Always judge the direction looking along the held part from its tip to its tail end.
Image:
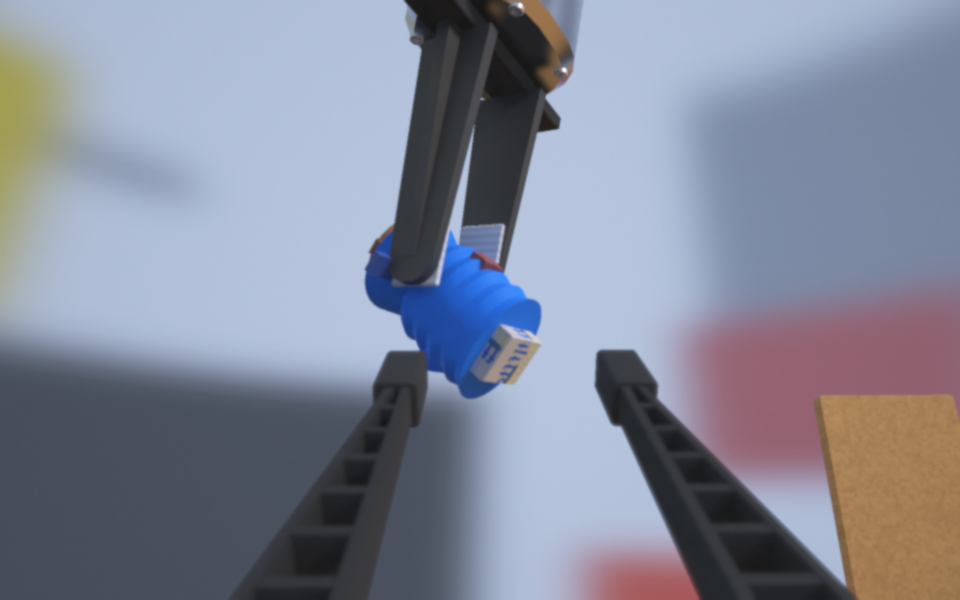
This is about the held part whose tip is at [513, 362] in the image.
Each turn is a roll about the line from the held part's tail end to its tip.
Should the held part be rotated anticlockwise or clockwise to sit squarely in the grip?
clockwise
